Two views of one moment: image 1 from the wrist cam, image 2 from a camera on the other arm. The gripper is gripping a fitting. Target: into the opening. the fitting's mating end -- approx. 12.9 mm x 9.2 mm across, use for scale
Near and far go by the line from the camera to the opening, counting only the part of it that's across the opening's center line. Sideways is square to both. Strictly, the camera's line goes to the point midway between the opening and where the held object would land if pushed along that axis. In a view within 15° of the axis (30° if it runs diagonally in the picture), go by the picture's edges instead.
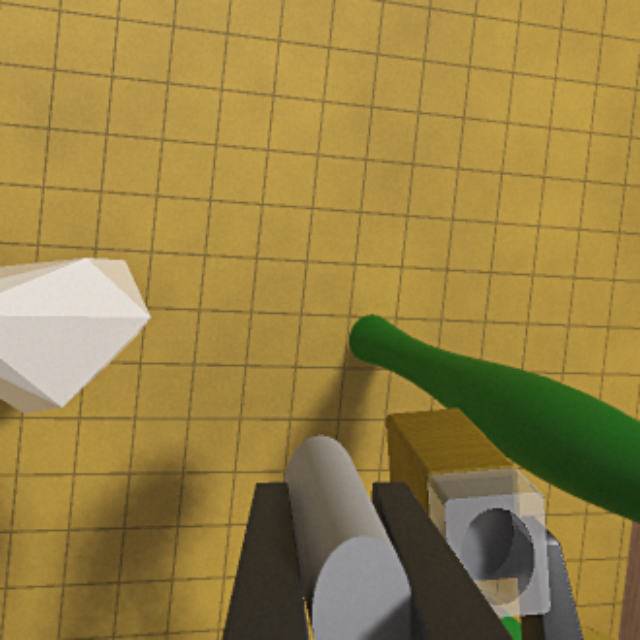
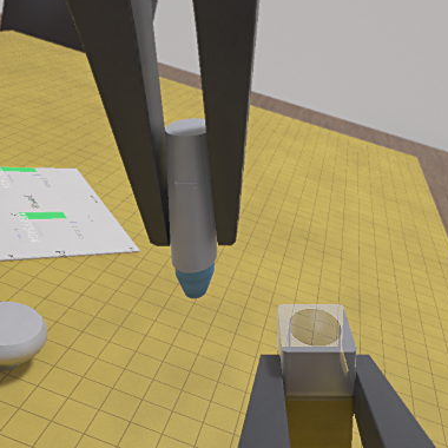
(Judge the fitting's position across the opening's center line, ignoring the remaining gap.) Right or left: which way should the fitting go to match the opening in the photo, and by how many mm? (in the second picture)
Right, 26.7 mm
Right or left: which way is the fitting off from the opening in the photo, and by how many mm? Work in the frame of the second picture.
Left, 26.7 mm
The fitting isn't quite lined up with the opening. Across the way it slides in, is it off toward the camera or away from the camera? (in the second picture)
away
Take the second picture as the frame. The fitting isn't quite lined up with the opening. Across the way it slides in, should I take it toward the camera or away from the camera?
toward
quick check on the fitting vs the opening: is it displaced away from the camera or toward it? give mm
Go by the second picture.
away from the camera, 15.3 mm
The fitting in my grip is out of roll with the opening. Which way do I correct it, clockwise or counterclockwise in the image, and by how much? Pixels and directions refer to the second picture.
Counterclockwise, by 4°.
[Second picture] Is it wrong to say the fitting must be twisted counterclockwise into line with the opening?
No
